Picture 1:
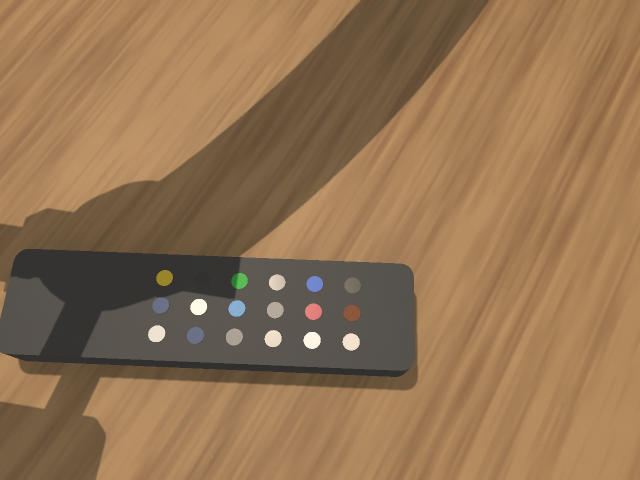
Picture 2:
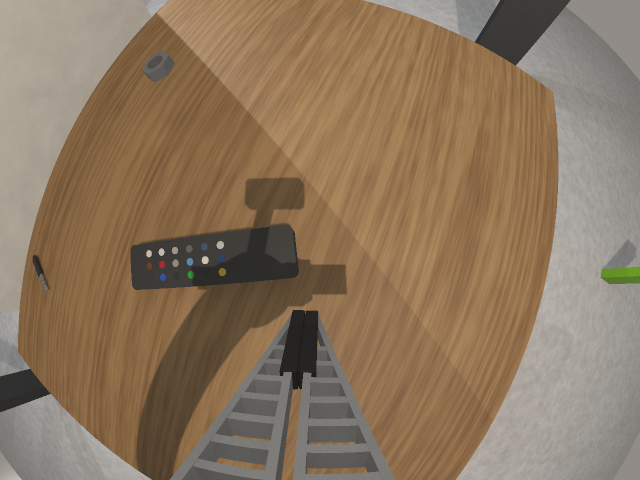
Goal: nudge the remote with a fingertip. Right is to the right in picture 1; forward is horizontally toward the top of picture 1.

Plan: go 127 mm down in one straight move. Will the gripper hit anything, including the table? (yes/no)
yes
